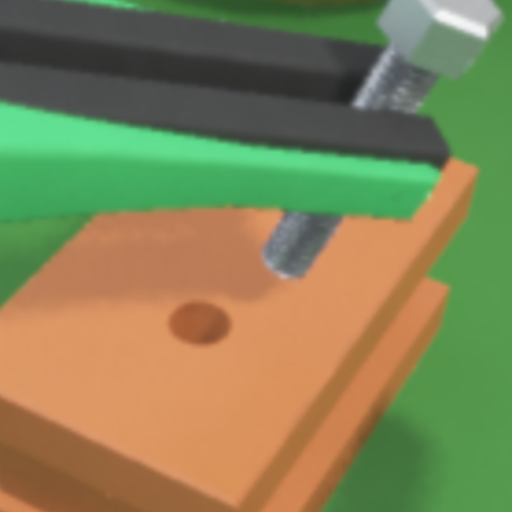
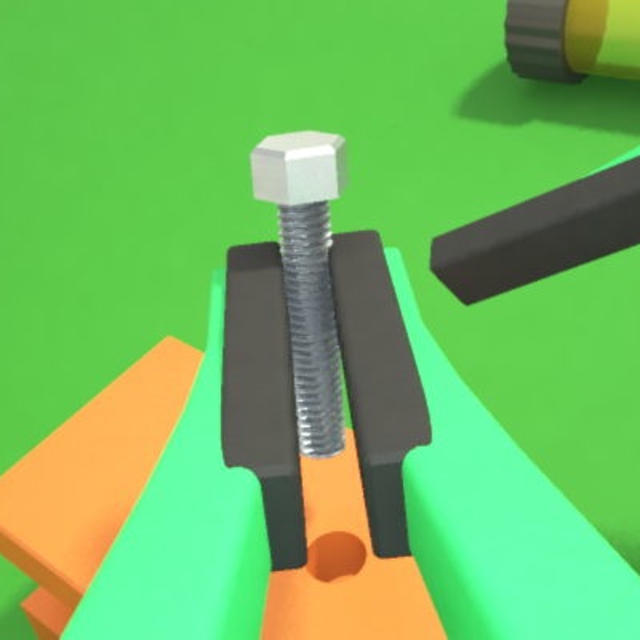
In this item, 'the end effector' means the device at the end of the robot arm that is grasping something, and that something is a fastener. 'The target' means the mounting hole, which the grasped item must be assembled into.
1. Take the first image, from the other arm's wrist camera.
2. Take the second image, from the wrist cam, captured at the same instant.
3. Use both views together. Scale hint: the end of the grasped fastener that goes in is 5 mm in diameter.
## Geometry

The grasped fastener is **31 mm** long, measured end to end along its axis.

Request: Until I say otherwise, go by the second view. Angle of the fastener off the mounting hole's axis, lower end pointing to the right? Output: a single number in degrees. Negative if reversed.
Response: -9
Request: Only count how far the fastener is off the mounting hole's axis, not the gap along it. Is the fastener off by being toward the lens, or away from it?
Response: Away from the lens, 8 mm.
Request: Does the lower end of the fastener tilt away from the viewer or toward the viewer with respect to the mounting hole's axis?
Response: toward
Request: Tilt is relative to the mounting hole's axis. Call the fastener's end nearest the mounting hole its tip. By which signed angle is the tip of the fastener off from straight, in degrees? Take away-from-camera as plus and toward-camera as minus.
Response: -18°
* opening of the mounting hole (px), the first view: (199, 323)
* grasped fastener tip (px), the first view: (284, 261)
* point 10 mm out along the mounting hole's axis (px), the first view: (204, 244)
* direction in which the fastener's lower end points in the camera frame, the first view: [-0.40, 0.62, 0.67]
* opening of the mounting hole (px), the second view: (335, 556)
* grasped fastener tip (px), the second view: (321, 448)
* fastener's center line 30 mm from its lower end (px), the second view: (298, 150)
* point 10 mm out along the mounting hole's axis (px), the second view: (316, 488)
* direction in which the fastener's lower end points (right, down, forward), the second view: [0.08, 0.95, 0.31]
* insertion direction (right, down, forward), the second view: [0.20, 0.78, 0.60]
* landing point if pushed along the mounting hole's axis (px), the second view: (333, 494)
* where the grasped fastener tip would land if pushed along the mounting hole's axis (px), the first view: (277, 314)
